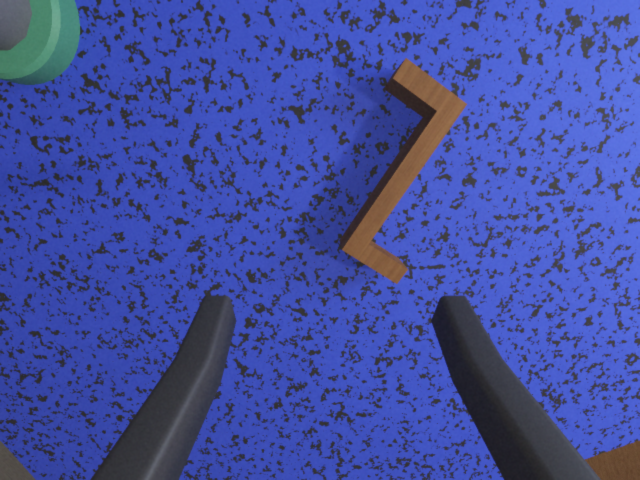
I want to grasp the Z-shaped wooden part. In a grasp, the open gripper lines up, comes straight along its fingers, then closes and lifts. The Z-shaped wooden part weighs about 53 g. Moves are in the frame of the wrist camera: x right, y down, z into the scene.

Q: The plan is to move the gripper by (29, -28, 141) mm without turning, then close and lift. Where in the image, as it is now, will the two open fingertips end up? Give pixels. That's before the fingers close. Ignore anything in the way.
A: (318, 234) and (405, 234)

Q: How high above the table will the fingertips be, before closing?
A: 11 mm

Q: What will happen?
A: It's held firmly, and lifts cleanly.

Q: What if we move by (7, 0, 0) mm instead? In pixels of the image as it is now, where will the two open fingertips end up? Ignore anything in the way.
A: (253, 309) and (455, 309)

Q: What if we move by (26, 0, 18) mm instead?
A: (310, 299) and (482, 299)
